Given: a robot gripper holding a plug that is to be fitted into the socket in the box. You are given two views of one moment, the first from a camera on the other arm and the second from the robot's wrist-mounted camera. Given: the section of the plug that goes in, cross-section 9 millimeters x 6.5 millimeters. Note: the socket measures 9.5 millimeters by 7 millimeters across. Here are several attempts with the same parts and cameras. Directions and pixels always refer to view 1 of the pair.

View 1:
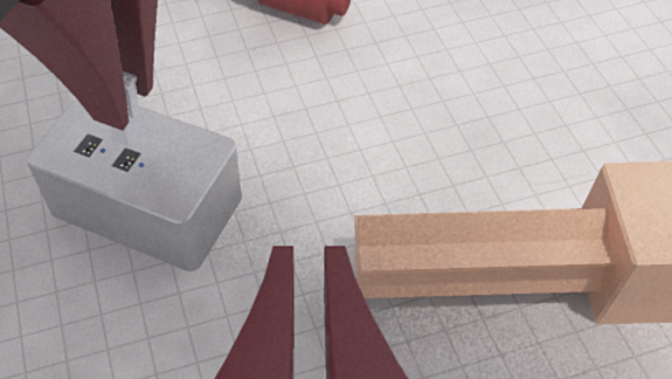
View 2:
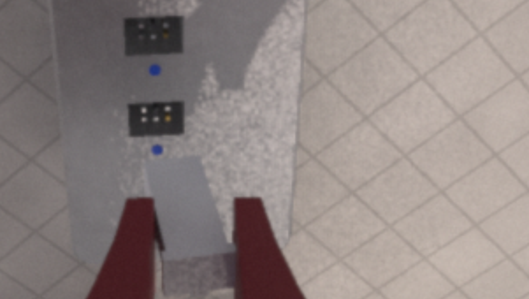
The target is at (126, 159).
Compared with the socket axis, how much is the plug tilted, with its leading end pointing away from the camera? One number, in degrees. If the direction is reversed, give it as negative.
-5
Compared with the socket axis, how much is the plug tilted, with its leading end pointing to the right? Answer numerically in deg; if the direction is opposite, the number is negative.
-4
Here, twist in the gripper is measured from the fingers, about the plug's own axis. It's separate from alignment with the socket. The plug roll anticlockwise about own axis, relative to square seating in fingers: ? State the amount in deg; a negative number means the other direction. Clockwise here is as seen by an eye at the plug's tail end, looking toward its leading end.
0
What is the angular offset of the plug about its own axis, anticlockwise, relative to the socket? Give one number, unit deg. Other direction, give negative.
0
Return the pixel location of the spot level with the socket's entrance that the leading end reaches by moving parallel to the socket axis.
(134, 158)
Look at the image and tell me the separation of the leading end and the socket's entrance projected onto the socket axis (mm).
12 mm

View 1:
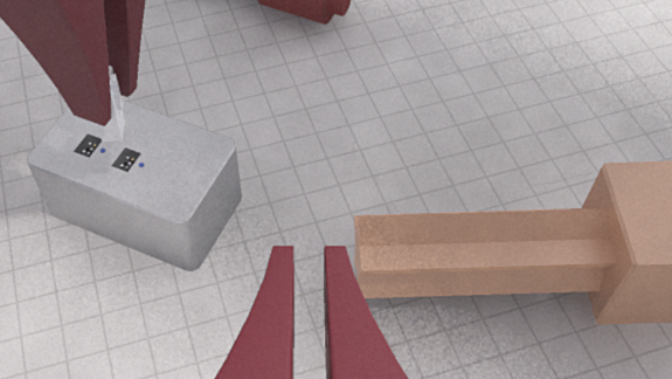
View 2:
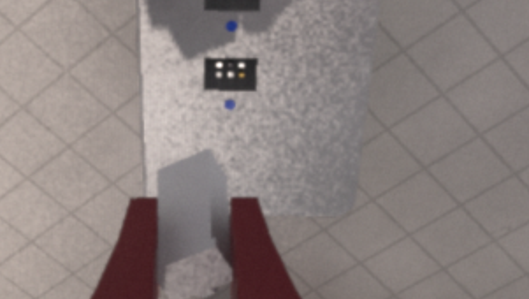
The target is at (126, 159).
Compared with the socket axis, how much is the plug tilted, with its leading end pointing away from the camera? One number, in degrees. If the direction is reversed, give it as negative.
-2
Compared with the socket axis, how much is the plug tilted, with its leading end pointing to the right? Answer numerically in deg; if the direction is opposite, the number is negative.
-2
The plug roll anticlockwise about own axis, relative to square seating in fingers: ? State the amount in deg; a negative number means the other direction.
28
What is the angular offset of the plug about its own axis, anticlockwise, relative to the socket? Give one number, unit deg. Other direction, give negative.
28
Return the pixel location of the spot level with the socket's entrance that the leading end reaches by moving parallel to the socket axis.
(127, 174)
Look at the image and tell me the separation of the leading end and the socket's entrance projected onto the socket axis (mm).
23 mm
